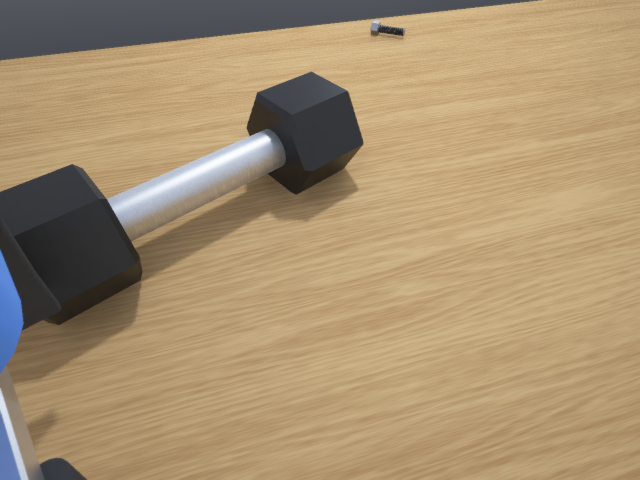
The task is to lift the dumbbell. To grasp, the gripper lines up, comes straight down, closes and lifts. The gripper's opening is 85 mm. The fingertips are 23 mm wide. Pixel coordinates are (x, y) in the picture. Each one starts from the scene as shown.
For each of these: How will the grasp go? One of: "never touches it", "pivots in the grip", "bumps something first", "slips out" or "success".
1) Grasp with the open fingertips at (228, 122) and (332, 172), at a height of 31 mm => slips out
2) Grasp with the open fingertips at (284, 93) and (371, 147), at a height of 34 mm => slips out
